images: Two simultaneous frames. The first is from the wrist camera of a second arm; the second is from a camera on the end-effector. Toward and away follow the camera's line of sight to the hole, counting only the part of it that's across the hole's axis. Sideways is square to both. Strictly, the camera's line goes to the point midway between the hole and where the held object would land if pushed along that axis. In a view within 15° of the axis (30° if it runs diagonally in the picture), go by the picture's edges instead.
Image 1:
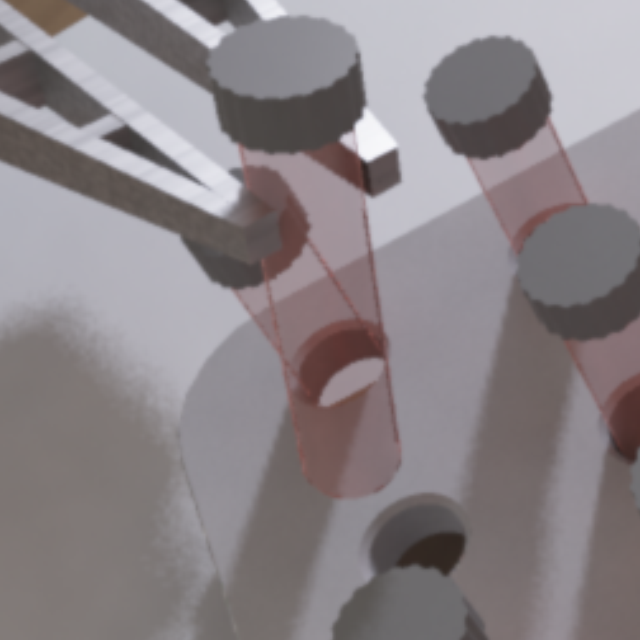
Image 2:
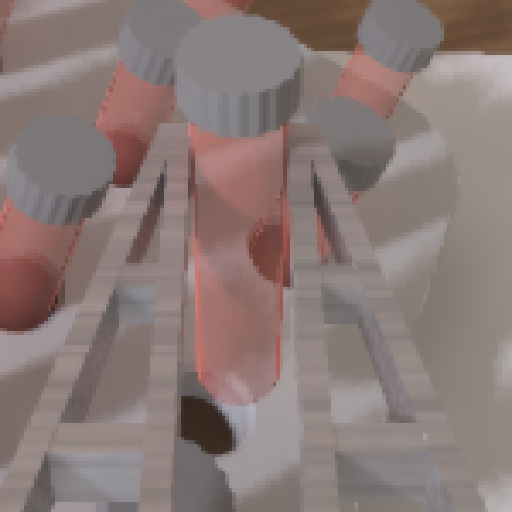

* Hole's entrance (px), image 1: (414, 543)
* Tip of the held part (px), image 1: (353, 466)
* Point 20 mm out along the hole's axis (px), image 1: (338, 441)
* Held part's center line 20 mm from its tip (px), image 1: (328, 319)
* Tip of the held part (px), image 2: (238, 371)
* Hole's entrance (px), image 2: (209, 408)
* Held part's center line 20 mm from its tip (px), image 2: (238, 255)
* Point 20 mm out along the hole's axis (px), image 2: (258, 318)
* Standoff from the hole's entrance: 12.9 mm
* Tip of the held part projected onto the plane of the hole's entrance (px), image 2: (207, 427)
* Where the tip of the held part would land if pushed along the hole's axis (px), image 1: (400, 531)

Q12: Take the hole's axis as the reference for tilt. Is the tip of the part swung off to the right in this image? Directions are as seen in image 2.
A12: Yes.

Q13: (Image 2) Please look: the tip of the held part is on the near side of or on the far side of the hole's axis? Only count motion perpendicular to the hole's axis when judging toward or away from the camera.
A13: Near side

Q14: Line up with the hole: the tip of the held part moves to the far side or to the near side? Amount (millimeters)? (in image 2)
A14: Far side, 2.4 mm

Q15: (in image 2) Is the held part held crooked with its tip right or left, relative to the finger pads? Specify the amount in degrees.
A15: 0°
